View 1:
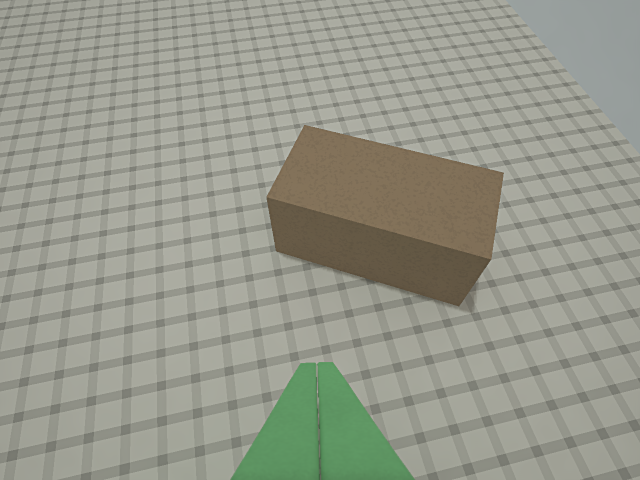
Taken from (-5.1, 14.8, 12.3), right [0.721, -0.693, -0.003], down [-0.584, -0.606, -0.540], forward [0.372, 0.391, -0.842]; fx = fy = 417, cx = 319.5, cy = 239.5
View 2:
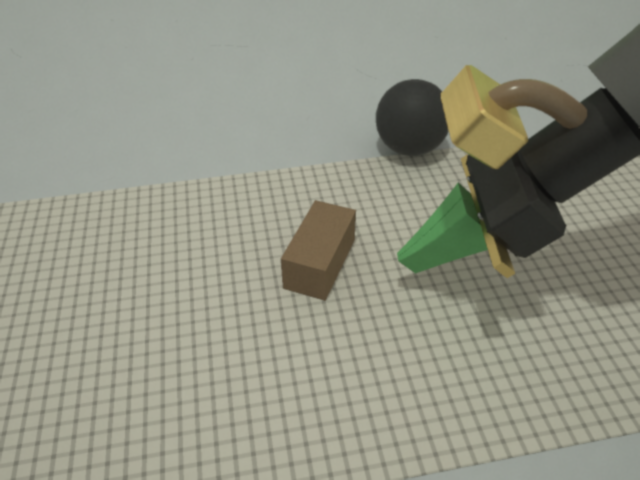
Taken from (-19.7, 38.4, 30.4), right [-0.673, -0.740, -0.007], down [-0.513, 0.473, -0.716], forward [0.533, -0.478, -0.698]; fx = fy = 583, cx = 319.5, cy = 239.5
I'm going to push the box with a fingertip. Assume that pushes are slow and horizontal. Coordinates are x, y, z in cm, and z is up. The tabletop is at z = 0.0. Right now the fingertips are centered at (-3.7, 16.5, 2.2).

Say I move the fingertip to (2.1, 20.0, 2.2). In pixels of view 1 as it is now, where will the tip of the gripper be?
(370, 181)

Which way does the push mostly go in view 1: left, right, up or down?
up

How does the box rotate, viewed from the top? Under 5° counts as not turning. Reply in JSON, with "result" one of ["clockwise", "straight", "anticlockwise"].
{"result": "clockwise"}

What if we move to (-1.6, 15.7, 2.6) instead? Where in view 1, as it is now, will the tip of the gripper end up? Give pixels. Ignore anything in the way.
(400, 354)

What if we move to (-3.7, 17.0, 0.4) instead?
(305, 396)

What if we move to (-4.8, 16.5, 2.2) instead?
(279, 434)
